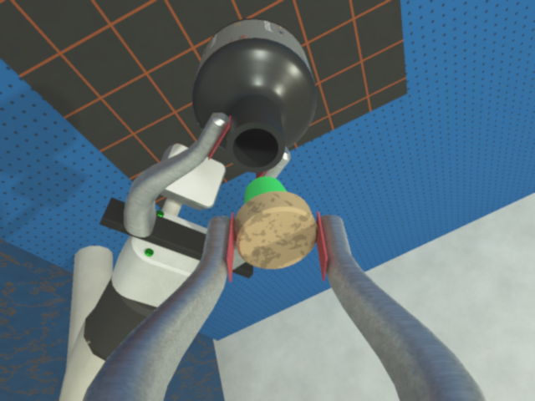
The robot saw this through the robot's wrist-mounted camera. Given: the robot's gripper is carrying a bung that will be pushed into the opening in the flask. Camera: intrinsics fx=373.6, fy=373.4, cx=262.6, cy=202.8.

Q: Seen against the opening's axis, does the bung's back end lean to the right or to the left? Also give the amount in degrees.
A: 8° right

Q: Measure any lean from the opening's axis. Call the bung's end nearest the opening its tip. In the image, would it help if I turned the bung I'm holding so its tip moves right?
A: Yes

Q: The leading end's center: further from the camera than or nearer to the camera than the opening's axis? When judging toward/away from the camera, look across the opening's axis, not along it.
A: further

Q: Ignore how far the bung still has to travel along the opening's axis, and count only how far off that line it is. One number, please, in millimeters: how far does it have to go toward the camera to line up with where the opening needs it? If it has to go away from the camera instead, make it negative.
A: +1 mm

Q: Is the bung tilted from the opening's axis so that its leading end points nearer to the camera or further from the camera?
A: further

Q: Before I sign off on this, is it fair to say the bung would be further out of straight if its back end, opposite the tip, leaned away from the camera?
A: No
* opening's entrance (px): (255, 148)
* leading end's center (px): (264, 193)
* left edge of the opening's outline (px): (232, 149)
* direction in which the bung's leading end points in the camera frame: [-0.16, -0.60, 0.79]
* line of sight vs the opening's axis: 32°

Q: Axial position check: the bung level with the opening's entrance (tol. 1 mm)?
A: no
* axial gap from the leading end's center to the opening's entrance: 30 mm
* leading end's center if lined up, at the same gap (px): (256, 191)
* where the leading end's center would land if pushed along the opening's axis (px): (262, 150)
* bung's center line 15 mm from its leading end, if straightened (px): (265, 219)
